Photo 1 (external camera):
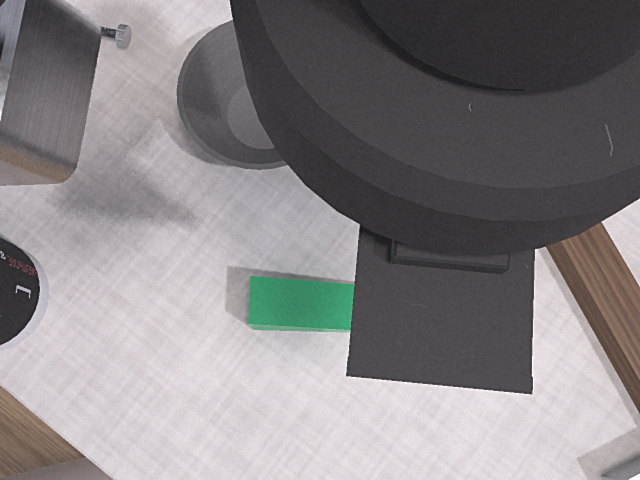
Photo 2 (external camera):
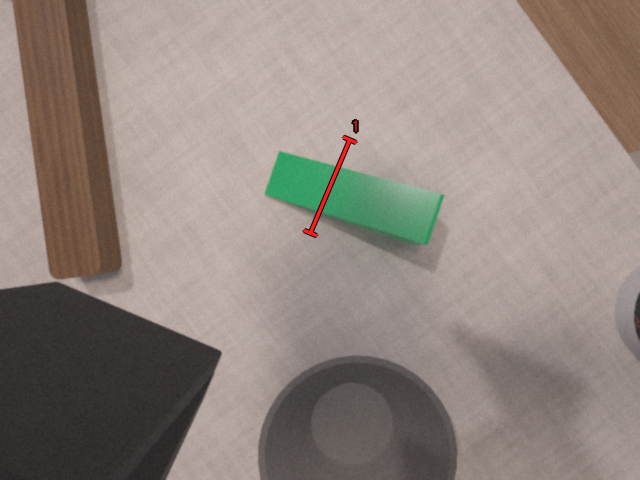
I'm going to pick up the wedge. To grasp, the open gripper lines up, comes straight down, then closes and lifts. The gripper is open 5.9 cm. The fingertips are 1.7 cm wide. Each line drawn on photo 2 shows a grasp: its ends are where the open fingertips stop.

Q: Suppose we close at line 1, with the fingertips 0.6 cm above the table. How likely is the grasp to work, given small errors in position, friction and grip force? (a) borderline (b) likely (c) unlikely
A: b
